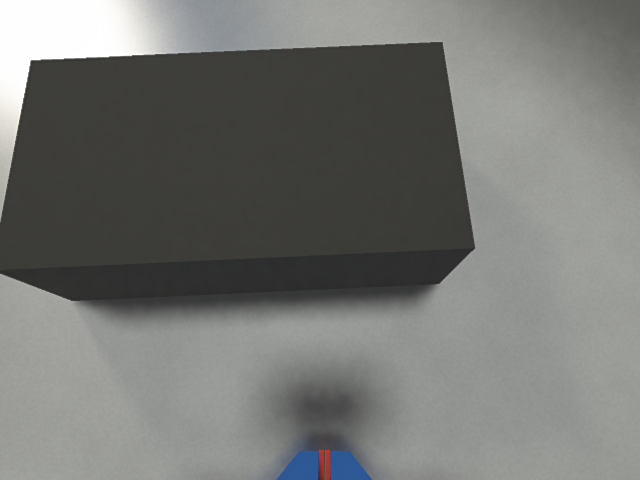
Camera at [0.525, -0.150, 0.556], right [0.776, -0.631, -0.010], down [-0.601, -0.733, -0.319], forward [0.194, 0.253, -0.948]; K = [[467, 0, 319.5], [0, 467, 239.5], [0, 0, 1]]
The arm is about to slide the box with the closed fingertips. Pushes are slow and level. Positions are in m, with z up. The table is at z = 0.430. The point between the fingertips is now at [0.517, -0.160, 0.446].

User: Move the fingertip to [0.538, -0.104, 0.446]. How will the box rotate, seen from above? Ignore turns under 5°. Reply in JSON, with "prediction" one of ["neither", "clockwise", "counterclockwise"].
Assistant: {"prediction": "neither"}

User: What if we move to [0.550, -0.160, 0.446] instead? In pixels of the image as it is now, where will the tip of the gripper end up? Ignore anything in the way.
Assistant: [437, 357]

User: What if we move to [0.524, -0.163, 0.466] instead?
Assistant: [366, 462]

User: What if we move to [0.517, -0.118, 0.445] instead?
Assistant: [215, 309]

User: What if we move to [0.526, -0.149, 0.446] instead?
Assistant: [326, 390]
